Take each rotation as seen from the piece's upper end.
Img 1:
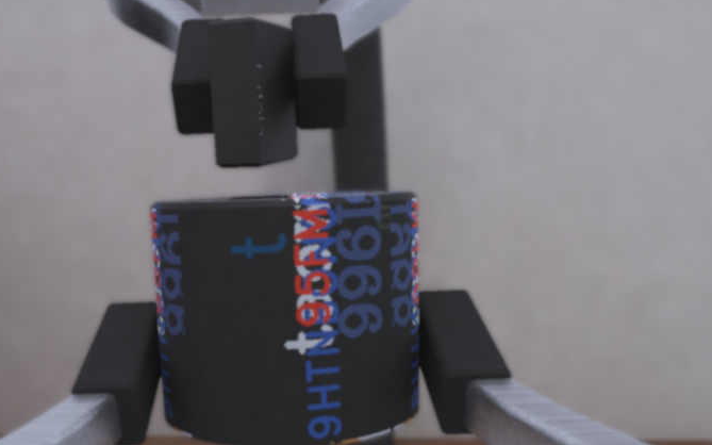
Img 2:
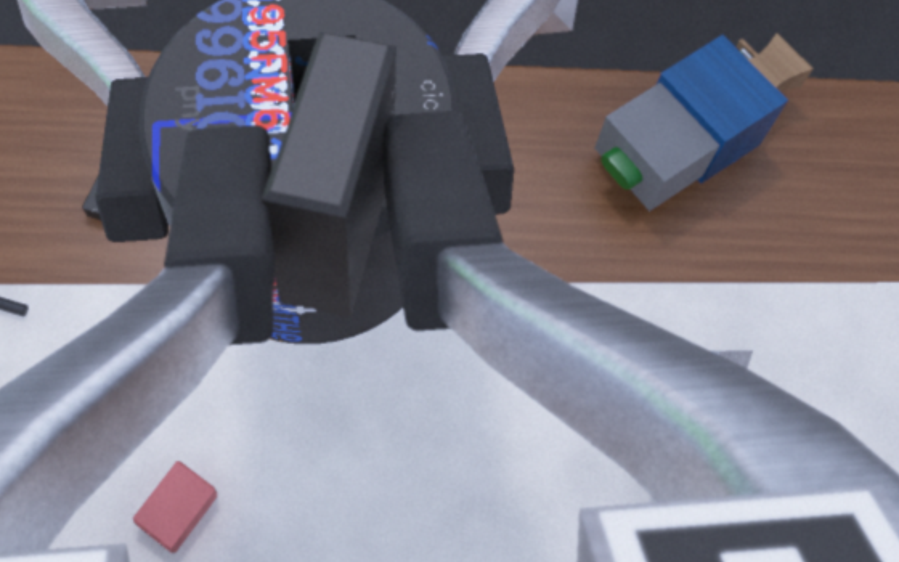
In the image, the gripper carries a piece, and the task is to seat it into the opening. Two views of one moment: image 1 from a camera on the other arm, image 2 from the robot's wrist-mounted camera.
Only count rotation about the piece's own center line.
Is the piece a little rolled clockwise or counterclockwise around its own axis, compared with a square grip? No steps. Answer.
clockwise
